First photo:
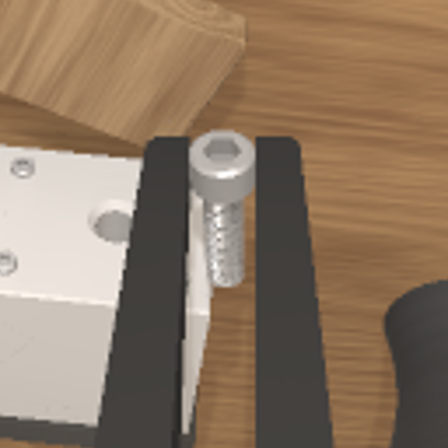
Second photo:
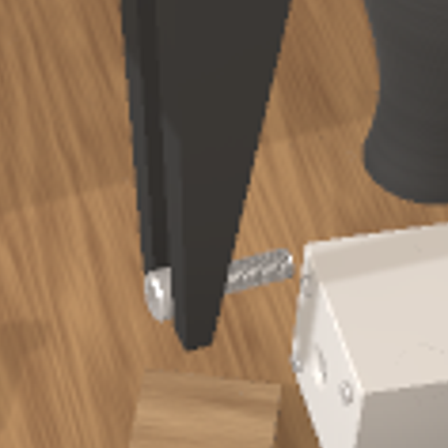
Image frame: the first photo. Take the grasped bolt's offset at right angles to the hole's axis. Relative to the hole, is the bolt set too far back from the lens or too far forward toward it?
Too far forward toward the lens, 9.5 mm.

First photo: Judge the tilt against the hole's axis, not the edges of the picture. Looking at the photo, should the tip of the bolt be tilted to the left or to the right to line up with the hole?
To the left.

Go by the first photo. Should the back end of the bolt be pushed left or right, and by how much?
Right, 8°

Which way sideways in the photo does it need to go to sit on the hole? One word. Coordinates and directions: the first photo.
left

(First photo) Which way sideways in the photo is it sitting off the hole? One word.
right

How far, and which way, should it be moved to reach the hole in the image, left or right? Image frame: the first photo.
18.3 mm left
